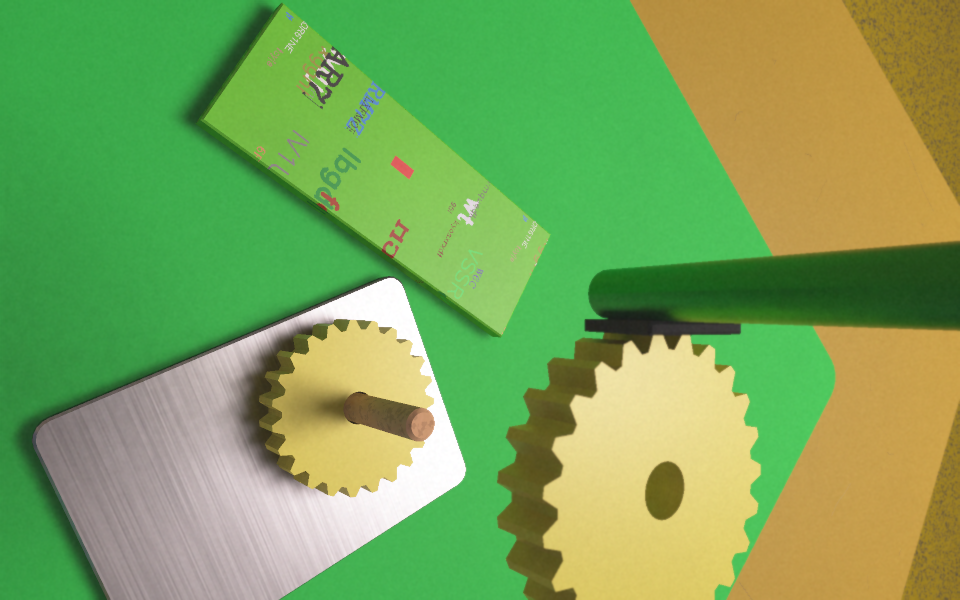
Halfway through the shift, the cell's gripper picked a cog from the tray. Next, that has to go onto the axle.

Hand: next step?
It's lined up and straight, so push it straight on.
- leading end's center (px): [615, 476]
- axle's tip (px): [422, 425]
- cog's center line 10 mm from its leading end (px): [659, 489]
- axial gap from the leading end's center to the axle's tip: 67.1 mm
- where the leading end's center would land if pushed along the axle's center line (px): [422, 424]
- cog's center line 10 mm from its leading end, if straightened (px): [659, 488]
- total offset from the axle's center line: 0.1 mm
